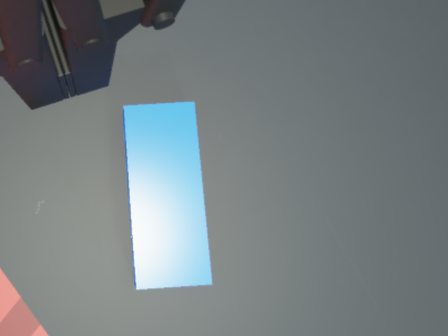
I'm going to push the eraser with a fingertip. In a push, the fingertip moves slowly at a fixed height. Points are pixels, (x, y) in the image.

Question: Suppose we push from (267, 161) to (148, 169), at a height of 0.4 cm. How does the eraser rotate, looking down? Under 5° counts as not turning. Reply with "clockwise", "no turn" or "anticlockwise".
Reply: anticlockwise
